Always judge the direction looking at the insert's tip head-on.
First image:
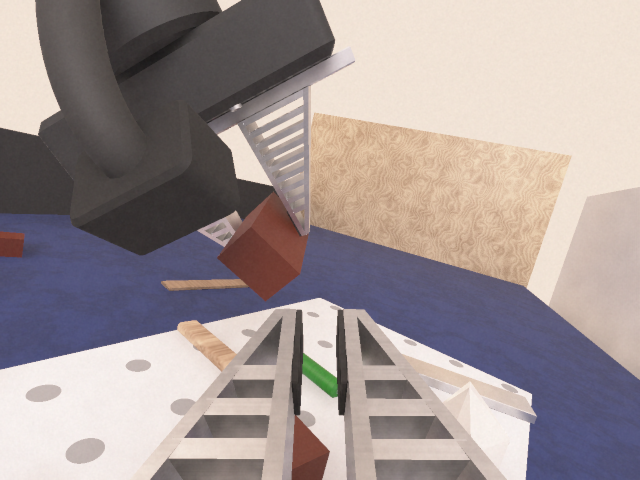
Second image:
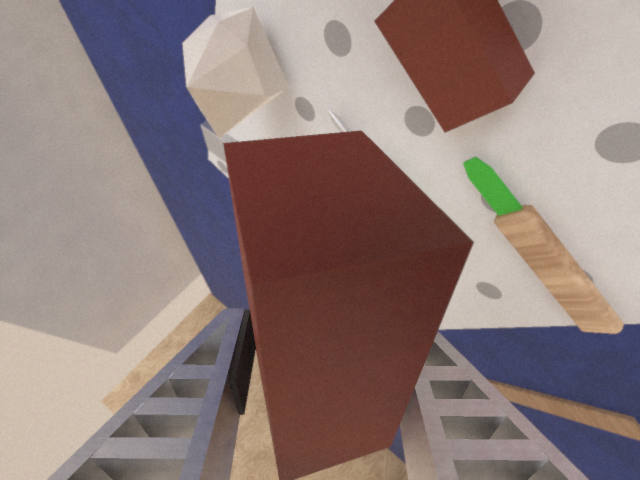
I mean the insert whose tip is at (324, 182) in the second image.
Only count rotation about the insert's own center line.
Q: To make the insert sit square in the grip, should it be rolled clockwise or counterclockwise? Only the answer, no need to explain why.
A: clockwise
